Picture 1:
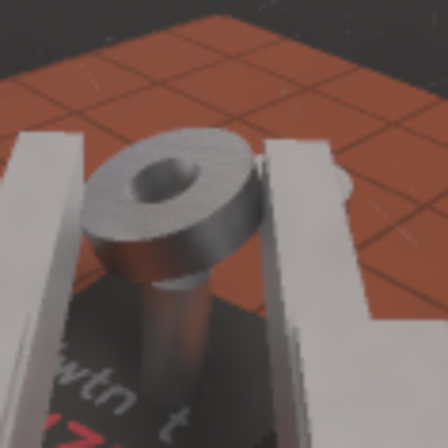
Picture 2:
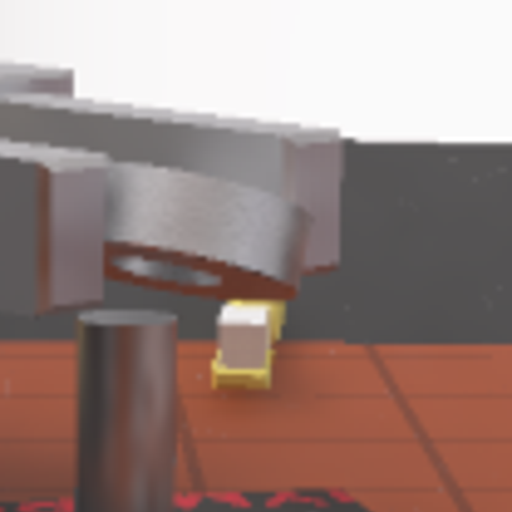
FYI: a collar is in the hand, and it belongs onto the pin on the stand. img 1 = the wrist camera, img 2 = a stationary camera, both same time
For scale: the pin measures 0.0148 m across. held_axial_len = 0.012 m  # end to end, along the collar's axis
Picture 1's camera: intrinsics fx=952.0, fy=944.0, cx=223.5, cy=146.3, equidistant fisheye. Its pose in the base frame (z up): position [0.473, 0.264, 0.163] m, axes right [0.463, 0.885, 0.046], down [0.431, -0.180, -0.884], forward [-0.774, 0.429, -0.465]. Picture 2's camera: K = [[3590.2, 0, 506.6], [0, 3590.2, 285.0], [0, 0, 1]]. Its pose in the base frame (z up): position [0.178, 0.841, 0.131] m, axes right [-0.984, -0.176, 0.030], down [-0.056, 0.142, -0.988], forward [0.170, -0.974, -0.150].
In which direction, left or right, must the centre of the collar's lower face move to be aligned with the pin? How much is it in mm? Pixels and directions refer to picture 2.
Left, 5.3 mm
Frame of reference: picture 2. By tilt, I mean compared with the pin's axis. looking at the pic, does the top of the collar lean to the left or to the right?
right
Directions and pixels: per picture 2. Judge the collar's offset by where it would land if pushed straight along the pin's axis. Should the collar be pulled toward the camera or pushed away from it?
pushed
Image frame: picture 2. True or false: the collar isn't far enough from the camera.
True
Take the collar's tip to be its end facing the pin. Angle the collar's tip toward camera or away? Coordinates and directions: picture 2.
away
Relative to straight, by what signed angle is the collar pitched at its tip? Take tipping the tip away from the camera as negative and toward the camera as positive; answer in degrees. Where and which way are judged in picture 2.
+17.1°
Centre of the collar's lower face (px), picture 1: [179, 222]
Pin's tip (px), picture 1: [177, 270]
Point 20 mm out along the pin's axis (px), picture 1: [179, 190]
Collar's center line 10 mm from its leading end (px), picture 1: [165, 185]
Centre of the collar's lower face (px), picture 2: [164, 271]
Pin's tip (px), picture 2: [127, 317]
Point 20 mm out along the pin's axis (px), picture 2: [129, 182]
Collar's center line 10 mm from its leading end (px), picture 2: [177, 205]
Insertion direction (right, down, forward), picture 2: [-0.03, 0.99, 0.15]
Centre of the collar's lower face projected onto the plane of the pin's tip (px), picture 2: [164, 323]
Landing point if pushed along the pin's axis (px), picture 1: [179, 251]
